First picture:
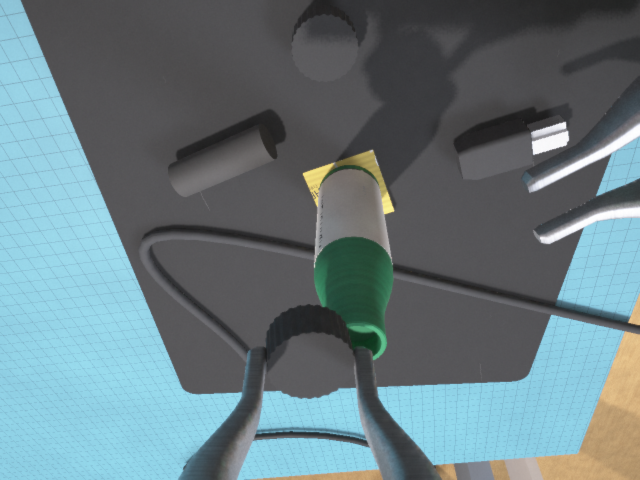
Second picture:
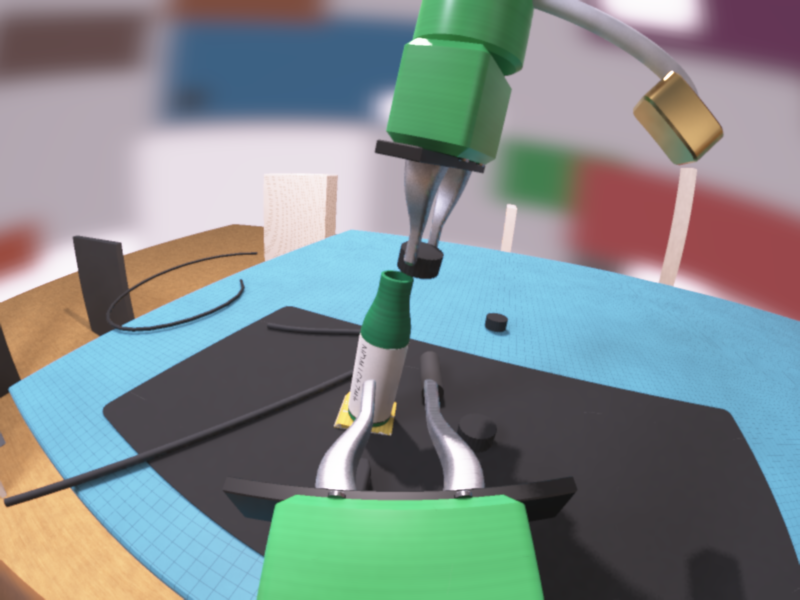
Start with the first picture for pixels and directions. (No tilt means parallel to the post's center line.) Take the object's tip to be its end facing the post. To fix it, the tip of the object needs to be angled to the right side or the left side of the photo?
It needs to be angled to the right side.

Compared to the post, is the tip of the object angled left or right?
Left.

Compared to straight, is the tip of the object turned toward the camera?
No

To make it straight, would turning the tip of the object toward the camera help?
Yes

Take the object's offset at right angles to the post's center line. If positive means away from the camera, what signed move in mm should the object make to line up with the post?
+5.2 mm

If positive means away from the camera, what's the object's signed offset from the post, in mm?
-5.2 mm

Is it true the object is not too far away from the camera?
Yes

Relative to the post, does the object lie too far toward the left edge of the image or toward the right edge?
It lies too far toward the left edge.
